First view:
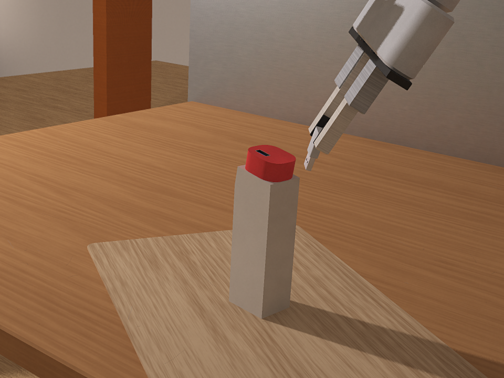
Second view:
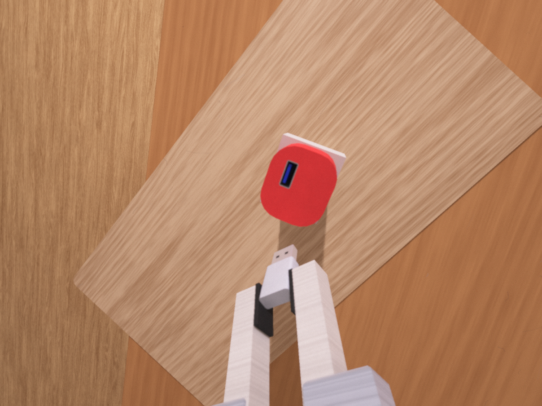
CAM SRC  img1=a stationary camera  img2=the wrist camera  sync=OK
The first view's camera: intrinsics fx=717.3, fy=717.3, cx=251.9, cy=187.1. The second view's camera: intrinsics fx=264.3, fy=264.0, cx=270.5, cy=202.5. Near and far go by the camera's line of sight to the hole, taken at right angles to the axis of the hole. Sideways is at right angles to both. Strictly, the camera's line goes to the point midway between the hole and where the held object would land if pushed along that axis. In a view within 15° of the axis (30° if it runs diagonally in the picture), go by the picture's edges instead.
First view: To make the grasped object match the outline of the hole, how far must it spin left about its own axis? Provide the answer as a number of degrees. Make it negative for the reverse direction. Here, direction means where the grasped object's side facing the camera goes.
-39

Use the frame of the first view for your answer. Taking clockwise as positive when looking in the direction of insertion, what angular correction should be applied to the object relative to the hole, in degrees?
-39°

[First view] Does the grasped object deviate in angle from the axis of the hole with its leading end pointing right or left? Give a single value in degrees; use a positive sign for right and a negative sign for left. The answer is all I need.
-8

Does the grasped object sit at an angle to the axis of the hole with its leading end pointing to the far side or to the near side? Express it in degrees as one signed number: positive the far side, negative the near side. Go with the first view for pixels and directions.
1

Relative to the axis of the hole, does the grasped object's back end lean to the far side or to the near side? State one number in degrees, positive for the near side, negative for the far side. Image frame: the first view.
1

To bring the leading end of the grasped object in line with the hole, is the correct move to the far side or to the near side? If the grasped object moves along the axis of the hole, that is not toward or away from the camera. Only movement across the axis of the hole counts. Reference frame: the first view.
Far side

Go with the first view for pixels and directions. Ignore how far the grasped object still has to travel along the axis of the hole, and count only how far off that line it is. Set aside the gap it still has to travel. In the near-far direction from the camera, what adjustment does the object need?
Move it farther from the camera.
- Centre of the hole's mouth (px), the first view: (262, 153)
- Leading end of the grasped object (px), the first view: (307, 167)
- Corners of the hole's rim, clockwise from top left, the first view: (255, 150), (259, 149), (270, 155), (265, 156)
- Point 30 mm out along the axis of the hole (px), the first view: (268, 118)
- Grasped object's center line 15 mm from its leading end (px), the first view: (313, 151)
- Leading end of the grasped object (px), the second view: (285, 251)
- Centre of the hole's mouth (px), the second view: (288, 174)
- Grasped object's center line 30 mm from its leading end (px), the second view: (277, 292)
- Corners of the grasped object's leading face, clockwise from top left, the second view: (273, 252), (293, 243), (297, 250), (278, 258)
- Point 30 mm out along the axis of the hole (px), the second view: (277, 189)
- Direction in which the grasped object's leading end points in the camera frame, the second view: [0.16, -0.42, 0.89]
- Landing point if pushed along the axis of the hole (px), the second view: (285, 250)
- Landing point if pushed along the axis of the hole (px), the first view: (307, 168)

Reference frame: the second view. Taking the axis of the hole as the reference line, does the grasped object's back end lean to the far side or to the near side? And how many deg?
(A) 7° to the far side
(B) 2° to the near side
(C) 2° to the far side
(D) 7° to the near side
A

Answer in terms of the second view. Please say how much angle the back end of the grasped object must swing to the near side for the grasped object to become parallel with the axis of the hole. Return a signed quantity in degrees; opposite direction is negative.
7
